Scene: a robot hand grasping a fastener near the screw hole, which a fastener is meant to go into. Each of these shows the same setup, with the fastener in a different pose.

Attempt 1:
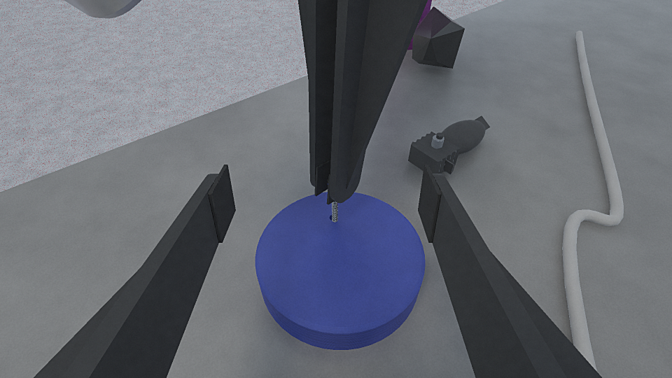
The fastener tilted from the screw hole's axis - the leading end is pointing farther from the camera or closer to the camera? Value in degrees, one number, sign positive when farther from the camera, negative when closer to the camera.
-2

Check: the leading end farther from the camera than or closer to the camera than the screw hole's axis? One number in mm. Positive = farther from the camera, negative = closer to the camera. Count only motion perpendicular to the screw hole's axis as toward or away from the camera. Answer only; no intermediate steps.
-2
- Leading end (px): (334, 220)
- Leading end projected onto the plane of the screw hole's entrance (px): (334, 221)

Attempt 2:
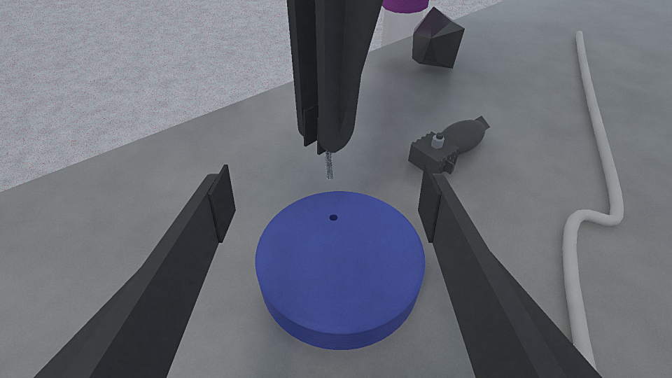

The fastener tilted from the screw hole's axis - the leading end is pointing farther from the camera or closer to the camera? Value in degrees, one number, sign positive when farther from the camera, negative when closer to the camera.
-2

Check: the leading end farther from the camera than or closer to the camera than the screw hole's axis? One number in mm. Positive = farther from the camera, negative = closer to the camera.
-1
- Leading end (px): (329, 178)
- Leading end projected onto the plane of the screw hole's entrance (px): (330, 218)

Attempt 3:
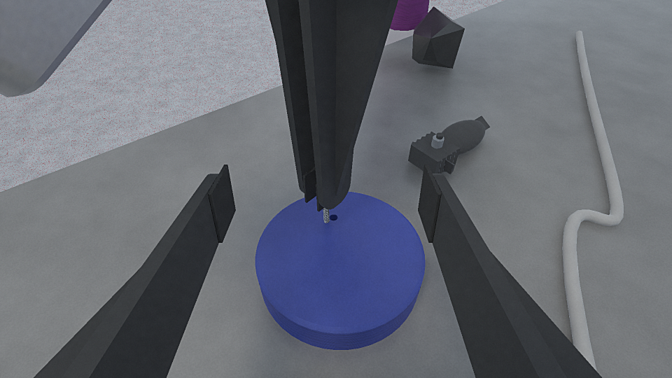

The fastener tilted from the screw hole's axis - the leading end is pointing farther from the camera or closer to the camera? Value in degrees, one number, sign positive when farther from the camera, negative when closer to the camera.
5

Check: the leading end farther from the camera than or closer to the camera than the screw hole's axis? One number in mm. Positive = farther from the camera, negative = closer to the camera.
-4
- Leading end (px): (326, 221)
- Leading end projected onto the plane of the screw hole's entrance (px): (326, 222)

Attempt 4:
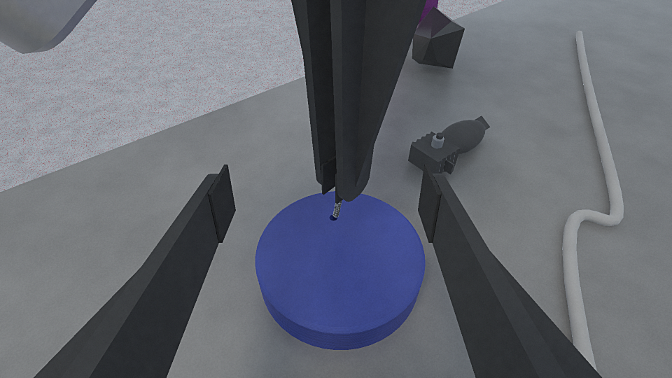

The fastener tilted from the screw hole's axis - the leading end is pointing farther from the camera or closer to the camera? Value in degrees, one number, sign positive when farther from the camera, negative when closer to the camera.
2

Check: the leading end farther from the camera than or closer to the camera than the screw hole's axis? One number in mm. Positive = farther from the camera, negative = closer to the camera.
-6
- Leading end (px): (335, 215)
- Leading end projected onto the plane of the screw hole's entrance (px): (335, 227)

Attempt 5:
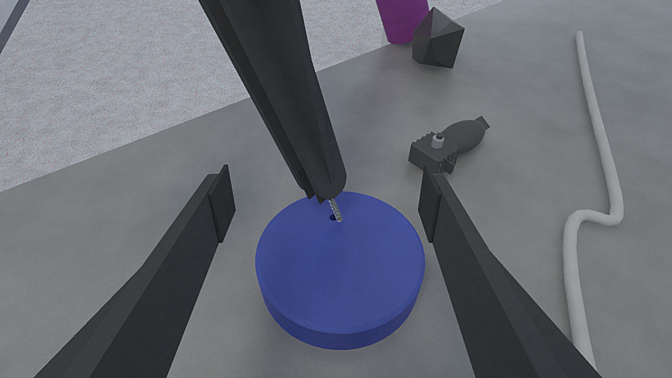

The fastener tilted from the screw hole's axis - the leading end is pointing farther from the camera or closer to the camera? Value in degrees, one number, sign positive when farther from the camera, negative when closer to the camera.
-8

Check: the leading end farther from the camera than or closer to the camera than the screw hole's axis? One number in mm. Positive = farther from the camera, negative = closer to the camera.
-3
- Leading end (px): (340, 220)
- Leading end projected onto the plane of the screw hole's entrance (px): (340, 222)

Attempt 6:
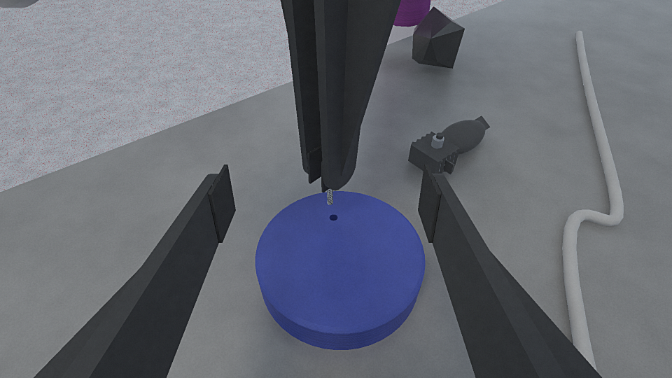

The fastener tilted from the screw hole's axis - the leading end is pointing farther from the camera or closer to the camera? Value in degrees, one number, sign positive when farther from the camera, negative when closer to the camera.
8

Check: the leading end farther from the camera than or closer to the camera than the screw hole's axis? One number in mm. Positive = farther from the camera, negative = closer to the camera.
1
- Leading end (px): (330, 202)
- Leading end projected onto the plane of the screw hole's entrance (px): (330, 216)

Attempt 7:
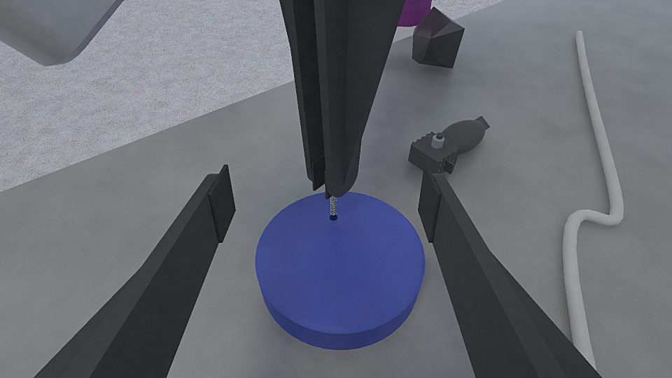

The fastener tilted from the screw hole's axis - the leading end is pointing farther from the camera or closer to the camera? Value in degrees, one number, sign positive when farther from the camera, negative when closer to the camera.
0

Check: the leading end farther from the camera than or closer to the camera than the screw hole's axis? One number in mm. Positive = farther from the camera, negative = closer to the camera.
0
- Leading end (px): (333, 213)
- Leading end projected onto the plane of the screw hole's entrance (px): (333, 217)

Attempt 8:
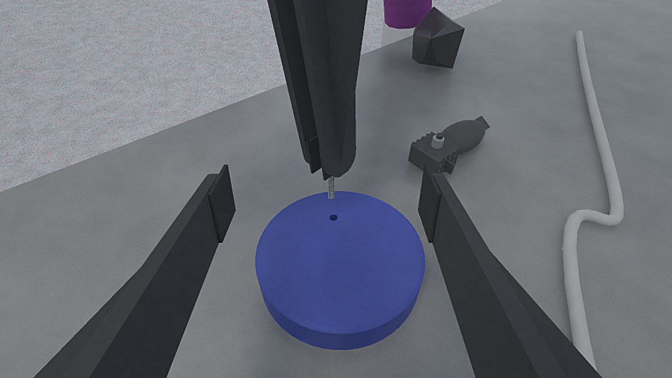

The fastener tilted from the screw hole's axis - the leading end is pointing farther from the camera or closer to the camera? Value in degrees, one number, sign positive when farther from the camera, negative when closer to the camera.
0

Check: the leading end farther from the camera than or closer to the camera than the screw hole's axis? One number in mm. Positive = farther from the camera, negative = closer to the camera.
1
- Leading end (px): (331, 197)
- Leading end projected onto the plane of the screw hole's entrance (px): (331, 215)
